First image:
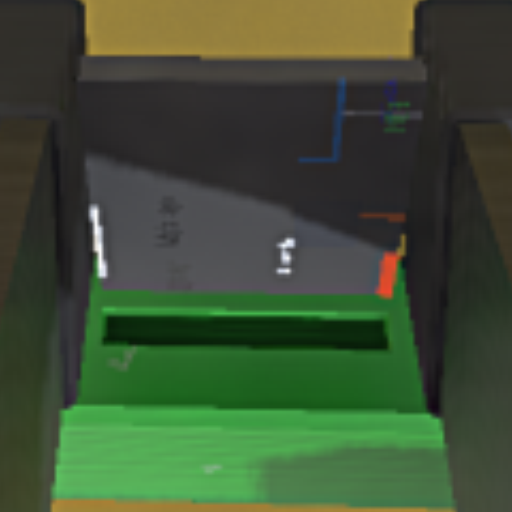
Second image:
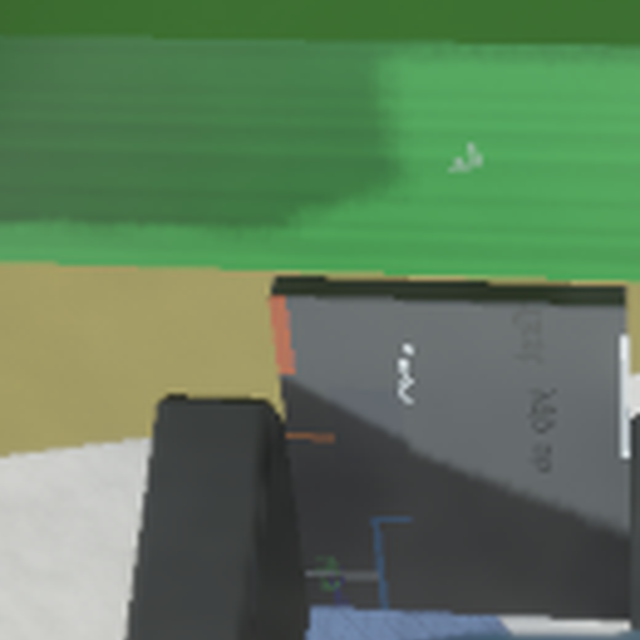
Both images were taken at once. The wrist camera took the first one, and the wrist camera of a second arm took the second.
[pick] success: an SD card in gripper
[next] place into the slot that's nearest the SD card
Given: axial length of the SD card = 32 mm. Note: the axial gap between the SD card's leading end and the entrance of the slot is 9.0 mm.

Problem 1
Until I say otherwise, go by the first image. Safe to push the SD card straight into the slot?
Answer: Yes. It's lined up and straight, so slide it straight in.
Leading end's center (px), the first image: (245, 282)
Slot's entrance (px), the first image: (244, 329)
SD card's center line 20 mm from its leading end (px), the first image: (248, 158)
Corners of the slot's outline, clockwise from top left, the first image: (104, 311), (386, 316), (388, 348), (102, 342)
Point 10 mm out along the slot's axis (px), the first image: (245, 276)
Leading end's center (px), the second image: (447, 290)
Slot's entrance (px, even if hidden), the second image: (439, 189)
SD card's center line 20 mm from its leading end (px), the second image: (462, 493)
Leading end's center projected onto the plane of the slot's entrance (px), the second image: (439, 189)
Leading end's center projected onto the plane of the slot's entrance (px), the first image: (244, 329)
